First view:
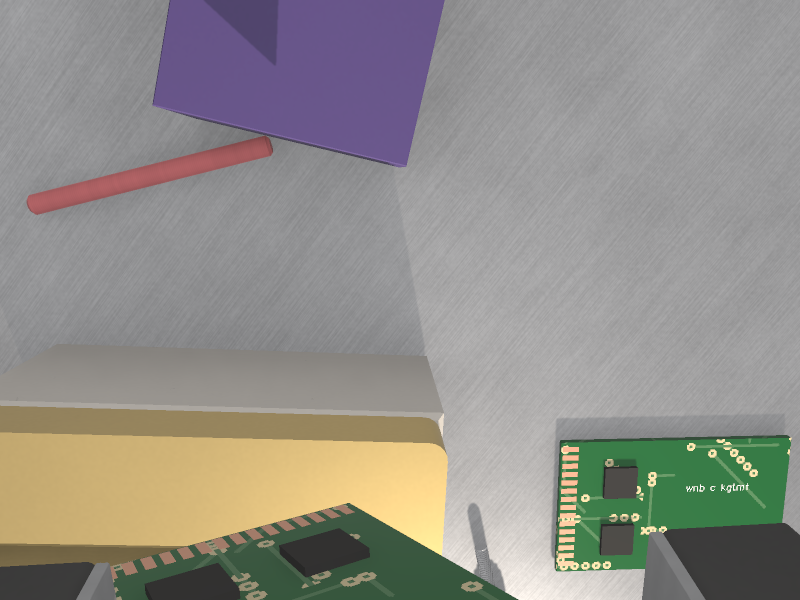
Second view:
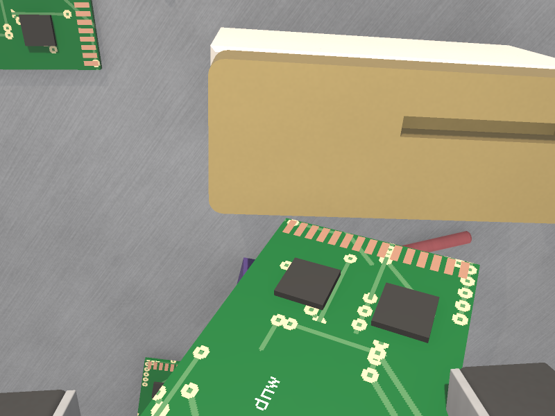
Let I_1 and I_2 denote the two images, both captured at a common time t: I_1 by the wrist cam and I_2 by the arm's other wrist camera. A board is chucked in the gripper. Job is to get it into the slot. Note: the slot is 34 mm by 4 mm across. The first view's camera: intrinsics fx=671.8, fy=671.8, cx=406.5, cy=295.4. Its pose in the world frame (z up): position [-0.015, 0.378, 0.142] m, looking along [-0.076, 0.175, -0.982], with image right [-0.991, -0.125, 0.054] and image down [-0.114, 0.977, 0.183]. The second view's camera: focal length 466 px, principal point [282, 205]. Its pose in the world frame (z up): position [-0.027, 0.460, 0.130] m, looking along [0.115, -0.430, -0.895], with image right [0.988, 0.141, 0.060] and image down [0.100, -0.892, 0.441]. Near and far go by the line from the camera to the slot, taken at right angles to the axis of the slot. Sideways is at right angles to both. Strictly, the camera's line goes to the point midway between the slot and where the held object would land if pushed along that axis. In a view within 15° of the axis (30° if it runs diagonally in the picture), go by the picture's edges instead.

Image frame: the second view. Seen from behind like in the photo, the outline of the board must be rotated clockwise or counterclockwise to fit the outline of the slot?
clockwise

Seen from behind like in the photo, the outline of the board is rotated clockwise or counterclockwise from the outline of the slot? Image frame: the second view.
counterclockwise

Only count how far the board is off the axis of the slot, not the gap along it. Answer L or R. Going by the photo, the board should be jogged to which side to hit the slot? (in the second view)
R

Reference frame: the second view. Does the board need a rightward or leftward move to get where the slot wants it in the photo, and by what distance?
Rightward, 25.2 mm

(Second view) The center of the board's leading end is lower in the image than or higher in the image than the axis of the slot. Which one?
lower

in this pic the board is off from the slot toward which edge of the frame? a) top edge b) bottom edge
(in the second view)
b

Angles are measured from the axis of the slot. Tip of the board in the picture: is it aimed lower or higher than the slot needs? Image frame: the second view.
higher

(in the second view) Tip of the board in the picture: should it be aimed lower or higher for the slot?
lower

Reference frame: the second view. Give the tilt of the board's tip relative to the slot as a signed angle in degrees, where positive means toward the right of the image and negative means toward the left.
+28°

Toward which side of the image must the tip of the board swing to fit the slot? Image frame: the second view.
Left
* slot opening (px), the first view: [91, 556]
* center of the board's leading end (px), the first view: [231, 540]
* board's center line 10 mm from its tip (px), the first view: [258, 568]
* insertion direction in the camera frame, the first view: [-0.05, -0.18, 0.98]
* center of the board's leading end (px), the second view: [375, 242]
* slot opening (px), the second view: [489, 130]
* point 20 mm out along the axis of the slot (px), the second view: [550, 170]
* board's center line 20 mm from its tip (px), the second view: [333, 334]
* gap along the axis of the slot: 18.7 mm
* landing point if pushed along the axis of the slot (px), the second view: [353, 194]
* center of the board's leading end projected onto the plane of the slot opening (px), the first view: [256, 472]

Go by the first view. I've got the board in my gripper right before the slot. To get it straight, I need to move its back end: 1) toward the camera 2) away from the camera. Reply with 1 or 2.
2

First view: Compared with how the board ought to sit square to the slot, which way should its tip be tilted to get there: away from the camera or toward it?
Toward it
